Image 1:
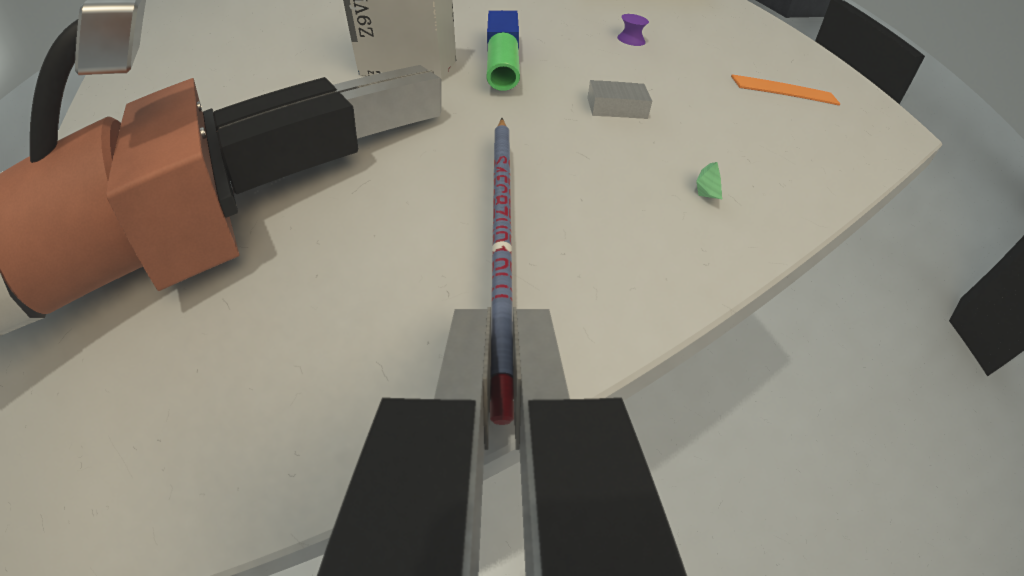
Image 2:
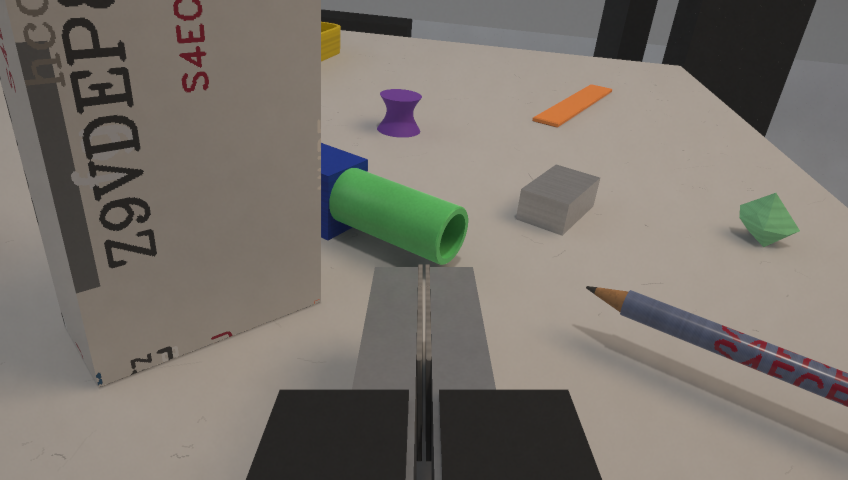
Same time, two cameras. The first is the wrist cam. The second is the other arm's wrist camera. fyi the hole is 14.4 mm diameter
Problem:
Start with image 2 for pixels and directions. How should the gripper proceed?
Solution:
It's lined up and straight, so push it straight in.
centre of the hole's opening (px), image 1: (503, 77)
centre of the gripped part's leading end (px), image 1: (502, 118)
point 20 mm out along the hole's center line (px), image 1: (503, 95)
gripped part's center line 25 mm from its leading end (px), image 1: (502, 149)
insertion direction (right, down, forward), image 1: [0.00, -0.83, 0.55]
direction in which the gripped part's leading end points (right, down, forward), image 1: [0.00, -0.83, 0.56]
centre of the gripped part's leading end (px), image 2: (586, 287)
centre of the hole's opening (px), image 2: (452, 236)
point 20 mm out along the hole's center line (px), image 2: (511, 259)
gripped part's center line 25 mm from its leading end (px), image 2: (681, 324)
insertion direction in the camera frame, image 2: [-0.82, -0.34, 0.46]
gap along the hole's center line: 43 mm
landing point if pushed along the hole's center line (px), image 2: (452, 233)
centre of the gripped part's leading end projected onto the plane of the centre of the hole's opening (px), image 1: (502, 75)
